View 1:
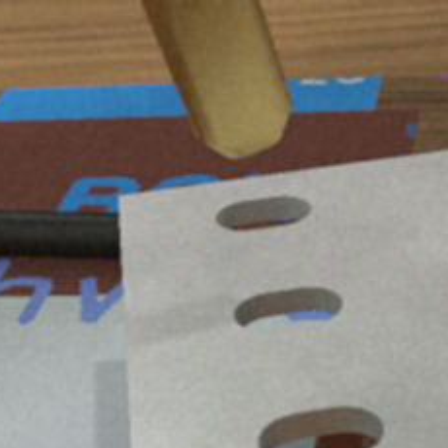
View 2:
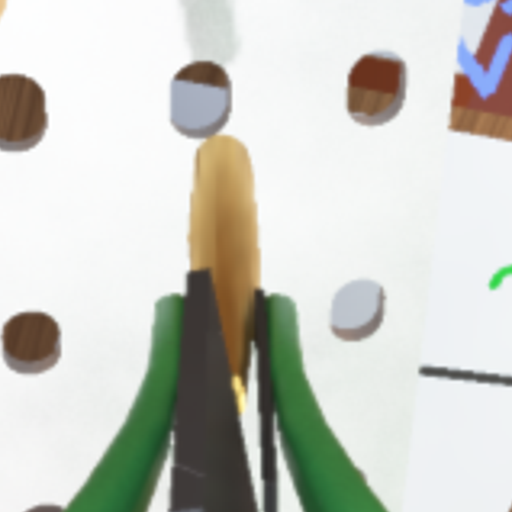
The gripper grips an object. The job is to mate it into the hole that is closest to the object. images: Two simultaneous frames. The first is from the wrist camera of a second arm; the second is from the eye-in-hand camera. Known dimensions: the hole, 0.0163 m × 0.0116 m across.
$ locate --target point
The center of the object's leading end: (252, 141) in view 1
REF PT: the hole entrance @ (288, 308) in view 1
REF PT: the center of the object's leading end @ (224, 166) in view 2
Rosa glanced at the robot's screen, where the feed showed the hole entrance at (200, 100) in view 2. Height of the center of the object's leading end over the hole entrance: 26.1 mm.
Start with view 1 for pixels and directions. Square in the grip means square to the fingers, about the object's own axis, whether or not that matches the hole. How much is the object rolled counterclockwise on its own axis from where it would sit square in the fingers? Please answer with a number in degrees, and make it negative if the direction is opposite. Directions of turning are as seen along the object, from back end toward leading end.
10

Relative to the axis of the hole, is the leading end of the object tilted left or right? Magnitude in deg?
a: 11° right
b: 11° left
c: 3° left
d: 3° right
a

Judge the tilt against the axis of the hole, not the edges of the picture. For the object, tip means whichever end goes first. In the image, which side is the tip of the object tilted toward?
Right

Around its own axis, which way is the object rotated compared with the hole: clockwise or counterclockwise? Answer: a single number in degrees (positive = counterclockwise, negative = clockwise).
10

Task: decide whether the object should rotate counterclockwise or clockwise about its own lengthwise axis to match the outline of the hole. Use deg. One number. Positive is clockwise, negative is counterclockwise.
10

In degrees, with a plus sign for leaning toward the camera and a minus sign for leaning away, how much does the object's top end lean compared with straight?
+11°

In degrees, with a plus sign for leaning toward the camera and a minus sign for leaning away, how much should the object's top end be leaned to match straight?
-11°

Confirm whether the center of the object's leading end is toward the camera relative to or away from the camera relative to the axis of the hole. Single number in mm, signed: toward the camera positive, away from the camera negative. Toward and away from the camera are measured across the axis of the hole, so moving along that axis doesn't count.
0.2
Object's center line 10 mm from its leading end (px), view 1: (229, 77)
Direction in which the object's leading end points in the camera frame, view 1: [0.21, 0.62, 0.76]
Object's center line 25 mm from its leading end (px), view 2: (224, 226)
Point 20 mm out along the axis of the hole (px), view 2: (218, 156)
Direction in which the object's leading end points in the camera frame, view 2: [0.00, -0.28, 0.96]
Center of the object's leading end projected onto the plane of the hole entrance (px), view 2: (199, 92)
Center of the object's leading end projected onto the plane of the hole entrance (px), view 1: (276, 310)
